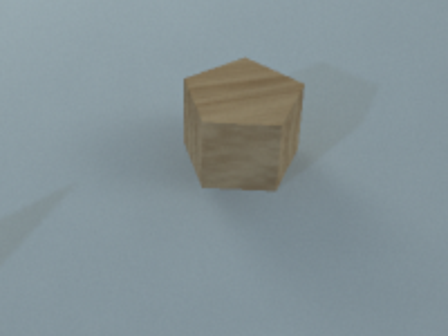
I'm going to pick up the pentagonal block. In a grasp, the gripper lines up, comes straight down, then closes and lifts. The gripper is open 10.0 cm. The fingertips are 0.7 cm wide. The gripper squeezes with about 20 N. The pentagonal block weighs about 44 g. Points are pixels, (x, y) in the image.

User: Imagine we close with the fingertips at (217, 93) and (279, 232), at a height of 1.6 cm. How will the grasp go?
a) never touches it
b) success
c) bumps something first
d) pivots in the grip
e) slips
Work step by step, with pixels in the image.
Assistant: Way in: clear.
The fingers overlap it by 2.2 cm from their tips.
Width at the pads: 4.7 cm
Once gripped, the pads press on it about 20° from head-on.
Weight: about 44 g
Center of mass: (242, 125), 0.3 cm horizontally from the middle of where it's gripped
The pads can hold that.
Answer: b
